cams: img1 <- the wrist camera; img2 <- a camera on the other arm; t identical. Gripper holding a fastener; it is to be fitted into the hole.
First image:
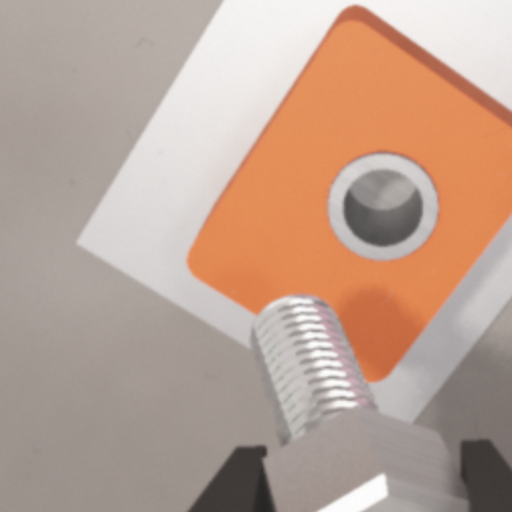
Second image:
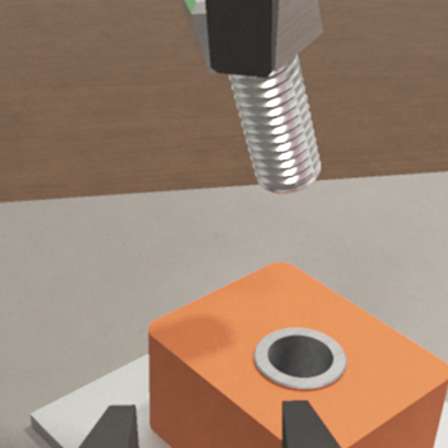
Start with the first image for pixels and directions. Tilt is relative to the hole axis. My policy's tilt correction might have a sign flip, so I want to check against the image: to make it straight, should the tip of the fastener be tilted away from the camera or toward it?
The tip should be tilted away from the camera.
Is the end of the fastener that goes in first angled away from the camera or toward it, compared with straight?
toward
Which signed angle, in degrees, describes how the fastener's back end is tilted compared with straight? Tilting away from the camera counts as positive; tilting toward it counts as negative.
+10°
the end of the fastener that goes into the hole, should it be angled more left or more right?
right
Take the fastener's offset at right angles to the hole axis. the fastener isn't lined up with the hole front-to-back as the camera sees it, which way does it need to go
forward, toward the camera
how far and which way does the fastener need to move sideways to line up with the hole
14.5 mm right
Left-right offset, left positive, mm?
14.5 mm
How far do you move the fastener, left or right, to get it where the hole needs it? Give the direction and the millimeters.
14.5 mm right
